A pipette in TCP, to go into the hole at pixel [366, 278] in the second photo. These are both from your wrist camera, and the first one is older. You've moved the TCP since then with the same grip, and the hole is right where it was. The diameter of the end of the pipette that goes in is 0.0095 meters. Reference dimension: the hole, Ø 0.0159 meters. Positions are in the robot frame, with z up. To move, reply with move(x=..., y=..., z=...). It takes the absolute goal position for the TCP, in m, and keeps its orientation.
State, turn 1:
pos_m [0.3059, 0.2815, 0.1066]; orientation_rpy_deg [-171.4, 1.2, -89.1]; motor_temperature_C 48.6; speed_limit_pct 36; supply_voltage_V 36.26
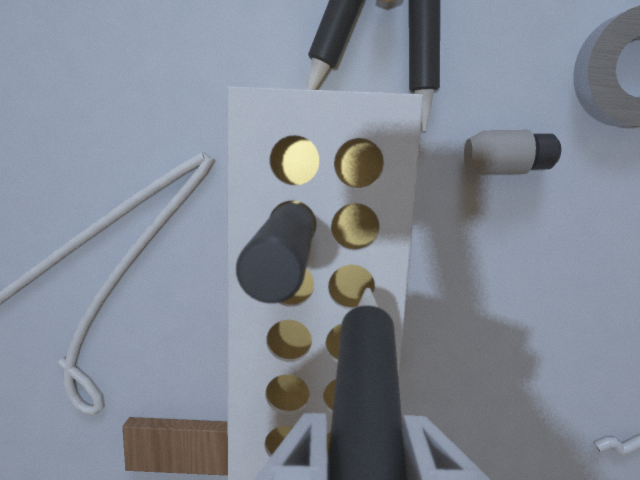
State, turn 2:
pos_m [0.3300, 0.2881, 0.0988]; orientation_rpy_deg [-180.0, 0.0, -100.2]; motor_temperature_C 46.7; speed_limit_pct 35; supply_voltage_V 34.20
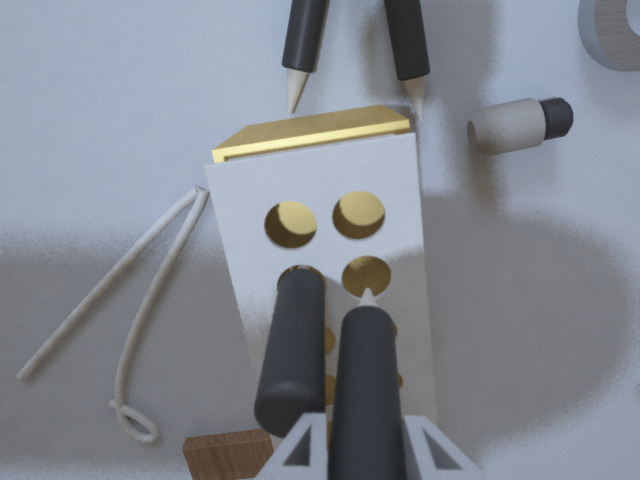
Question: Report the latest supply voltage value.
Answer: 34.20 V

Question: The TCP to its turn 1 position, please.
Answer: move(x=0.3059, y=0.2815, z=0.1066)

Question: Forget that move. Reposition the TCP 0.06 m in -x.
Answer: move(x=0.2700, y=0.2881, z=0.0988)

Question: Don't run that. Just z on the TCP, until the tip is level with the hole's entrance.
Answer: move(x=0.3300, y=0.2881, z=0.0985)
